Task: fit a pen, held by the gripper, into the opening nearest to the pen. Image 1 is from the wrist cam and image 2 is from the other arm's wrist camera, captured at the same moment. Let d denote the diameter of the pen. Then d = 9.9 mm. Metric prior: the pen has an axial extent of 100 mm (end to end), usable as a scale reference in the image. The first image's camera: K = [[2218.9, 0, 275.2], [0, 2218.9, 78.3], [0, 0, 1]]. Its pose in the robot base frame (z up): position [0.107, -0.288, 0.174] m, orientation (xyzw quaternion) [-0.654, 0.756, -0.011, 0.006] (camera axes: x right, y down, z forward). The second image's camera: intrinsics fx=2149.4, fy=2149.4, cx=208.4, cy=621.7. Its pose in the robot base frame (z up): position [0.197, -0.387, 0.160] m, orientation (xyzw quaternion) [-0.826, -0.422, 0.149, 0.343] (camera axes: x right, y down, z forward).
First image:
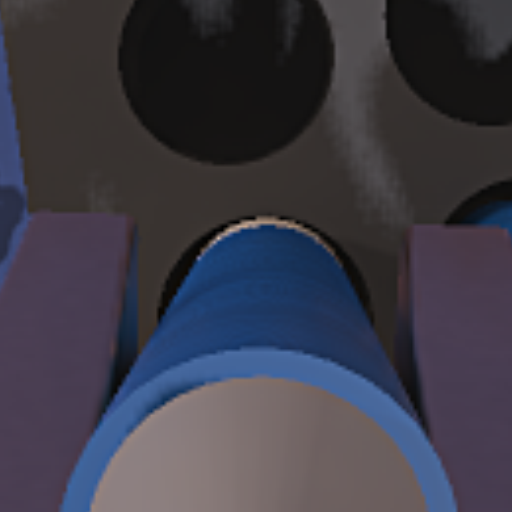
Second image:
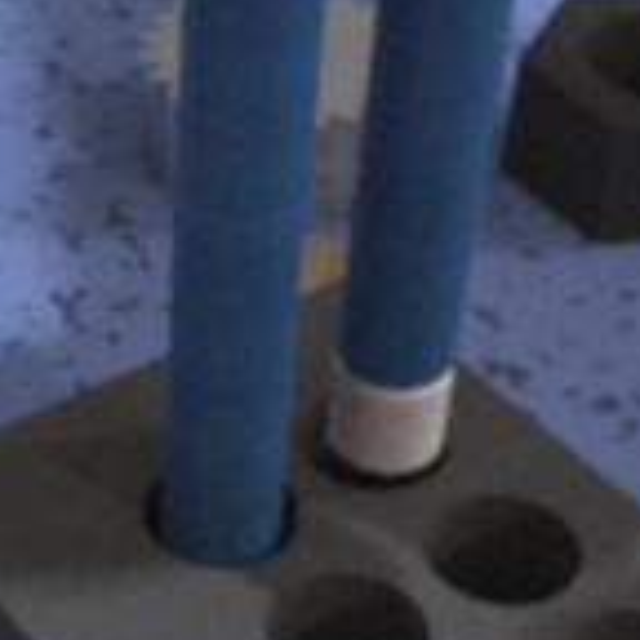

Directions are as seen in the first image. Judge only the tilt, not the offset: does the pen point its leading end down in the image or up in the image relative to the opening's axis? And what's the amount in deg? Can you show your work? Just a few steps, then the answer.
Leading end at (267, 298)
50 mm back along its center line: (264, 395)
If it were straight, that would be at (270, 395)
The difference has a component of 0.4 px up in the image
At about 25.88 px/mm, that's 0.4 / 25.88 = 0.0 mm
Its tail end leans asin(0.0 / 50) = 0° that way
Final answer: 0°
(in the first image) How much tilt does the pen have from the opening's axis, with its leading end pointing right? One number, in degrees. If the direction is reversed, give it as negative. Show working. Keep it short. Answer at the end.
Leading end at (267, 298)
50 mm back along its center line: (264, 395)
If it were straight, that would be at (270, 395)
The difference has a component of 6.3 px left
At about 25.8 px/mm, that's 6.3 / 25.8 = 0.2 mm
Its tail end leans asin(0.2 / 50) = 0° that way
Final answer: 0
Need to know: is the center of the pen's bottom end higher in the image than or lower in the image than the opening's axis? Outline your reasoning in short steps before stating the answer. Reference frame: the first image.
Leading end at (267, 298), opening at (265, 324)
Gap along the axis ≈ 0.9 mm
Pushed straight in, it lands at (267, 297)
Its miss has a component of 26.9 px up in the image
Scale that way ≈ 16.25 px/mm
Offset = 26.9 / 16.25 = 1.7 mm
Final answer: higher
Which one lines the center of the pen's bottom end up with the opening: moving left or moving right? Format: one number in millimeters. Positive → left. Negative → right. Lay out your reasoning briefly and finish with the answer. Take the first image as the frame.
Leading end at (267, 298), opening at (265, 324)
Gap along the axis ≈ 0.9 mm
Pushed straight in, it lands at (267, 297)
Its miss has a component of 2.2 px right
Scale that way ≈ 16.21 px/mm
Offset = 2.2 / 16.21 = 0.1 mm
Final answer: 0.1
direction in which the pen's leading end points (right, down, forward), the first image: [0.00, 0.02, 1.00]
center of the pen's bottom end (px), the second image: (383, 442)
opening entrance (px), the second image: (373, 438)
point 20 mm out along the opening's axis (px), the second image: (397, 251)
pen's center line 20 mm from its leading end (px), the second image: (409, 253)
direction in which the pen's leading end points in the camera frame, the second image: [-0.05, 0.69, 0.72]
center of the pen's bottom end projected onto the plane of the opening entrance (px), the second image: (382, 450)
